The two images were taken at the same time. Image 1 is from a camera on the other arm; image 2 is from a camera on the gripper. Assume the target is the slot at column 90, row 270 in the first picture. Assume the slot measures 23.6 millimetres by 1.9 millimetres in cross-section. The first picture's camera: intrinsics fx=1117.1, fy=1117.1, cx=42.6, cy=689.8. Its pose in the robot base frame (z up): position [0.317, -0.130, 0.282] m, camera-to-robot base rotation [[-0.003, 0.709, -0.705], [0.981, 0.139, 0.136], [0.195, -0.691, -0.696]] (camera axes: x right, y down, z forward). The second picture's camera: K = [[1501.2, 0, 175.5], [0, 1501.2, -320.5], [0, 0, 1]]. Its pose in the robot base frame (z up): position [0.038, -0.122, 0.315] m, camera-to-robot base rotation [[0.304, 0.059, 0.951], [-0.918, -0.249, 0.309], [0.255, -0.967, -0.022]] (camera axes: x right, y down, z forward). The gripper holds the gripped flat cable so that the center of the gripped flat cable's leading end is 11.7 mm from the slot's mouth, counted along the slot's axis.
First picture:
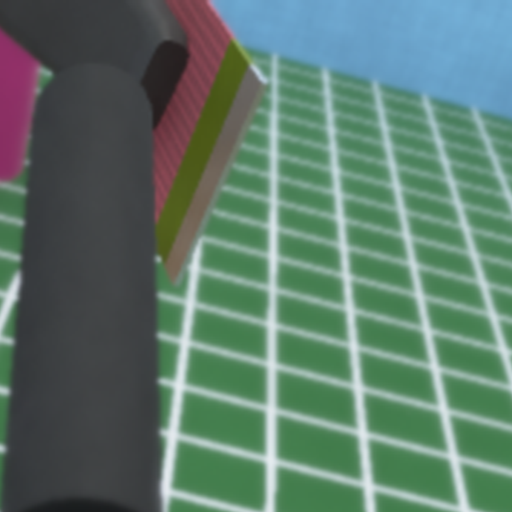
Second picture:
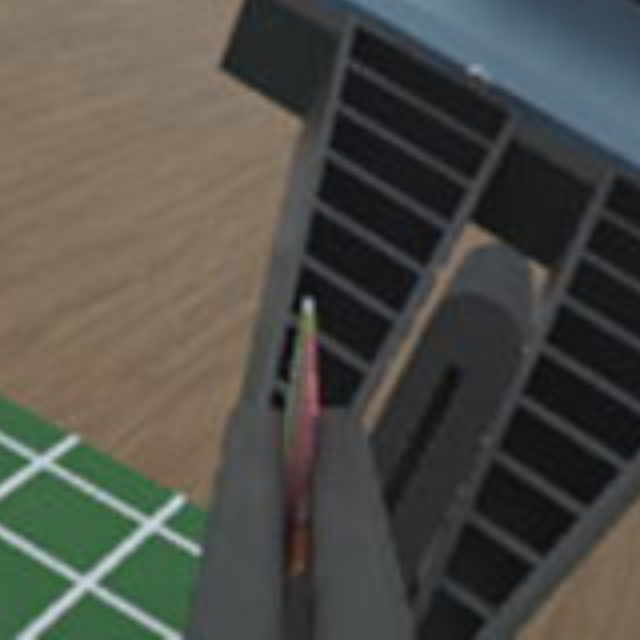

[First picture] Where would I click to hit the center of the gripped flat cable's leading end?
[217, 191]

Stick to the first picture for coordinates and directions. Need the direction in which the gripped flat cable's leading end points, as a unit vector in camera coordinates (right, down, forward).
[0.20, 0.78, -0.60]

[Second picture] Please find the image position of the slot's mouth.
[406, 467]

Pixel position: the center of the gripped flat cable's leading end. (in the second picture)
[291, 407]

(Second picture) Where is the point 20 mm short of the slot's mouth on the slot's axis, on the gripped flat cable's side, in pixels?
[385, 518]

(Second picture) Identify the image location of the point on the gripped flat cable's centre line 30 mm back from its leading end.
[293, 547]

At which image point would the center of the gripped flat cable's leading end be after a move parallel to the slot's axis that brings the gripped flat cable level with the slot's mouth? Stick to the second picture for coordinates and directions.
[309, 385]

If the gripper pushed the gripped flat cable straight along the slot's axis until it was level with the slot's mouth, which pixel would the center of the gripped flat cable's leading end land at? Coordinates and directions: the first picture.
[223, 259]

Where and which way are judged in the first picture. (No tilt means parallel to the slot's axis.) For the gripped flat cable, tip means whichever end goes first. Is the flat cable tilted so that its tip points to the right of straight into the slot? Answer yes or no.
yes

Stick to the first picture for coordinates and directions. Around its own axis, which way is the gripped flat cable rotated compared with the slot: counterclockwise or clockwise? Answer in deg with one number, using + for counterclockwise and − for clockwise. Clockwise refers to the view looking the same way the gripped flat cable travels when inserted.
19

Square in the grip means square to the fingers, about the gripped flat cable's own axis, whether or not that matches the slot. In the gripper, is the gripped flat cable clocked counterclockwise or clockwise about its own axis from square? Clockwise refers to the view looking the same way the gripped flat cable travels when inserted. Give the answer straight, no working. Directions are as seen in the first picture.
Clockwise

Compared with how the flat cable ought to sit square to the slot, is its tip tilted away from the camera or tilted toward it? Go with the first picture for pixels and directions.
Toward it

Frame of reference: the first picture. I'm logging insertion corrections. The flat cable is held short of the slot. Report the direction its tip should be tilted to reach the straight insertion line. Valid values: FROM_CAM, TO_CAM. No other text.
FROM_CAM

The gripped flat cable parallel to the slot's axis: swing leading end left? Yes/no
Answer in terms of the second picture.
No
